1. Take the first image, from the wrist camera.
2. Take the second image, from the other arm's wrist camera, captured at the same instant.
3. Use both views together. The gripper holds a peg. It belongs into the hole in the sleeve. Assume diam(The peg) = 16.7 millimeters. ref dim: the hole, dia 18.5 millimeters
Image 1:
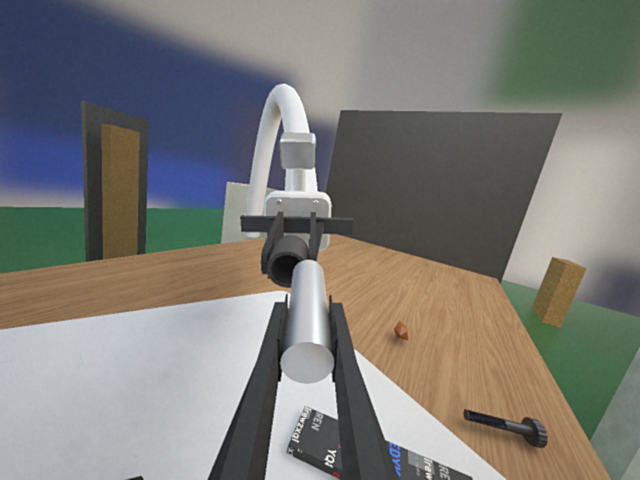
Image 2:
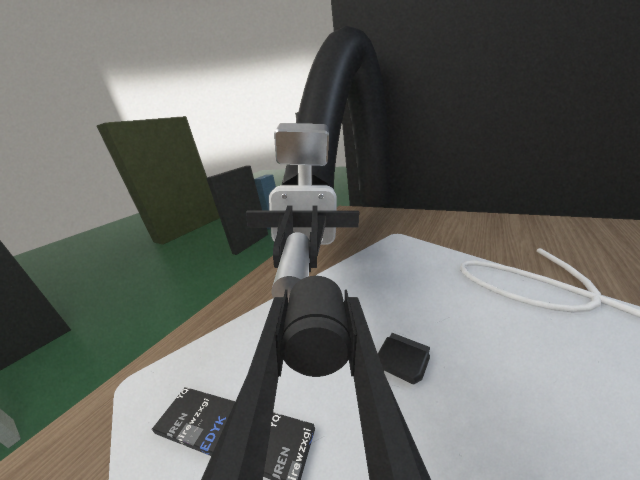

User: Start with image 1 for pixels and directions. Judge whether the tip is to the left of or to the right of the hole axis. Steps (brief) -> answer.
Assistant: Tip at (308, 274), hole at (287, 270)
Gap along the axis ≈ 4.8 mm
Pushed straight in, it lands at (308, 270)
Its miss has a component of 20.9 px to the right
Scale that way ≈ 1.76 px/mm
Offset = 20.9 / 1.76 = 11.9 mm
Final answer: Right

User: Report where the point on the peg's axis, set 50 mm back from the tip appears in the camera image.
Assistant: (307, 337)

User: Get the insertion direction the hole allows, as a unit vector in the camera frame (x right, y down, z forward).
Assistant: [-0.02, -0.32, 0.95]

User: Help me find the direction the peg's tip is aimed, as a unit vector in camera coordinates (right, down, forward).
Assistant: [-0.03, -0.32, 0.95]

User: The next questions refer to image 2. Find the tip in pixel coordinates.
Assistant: (289, 292)

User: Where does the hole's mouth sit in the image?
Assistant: (316, 298)

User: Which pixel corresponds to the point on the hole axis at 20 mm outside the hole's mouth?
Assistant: (316, 276)

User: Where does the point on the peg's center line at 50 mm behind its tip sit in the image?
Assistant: (296, 250)

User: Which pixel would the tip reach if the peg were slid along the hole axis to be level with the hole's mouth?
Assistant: (288, 298)
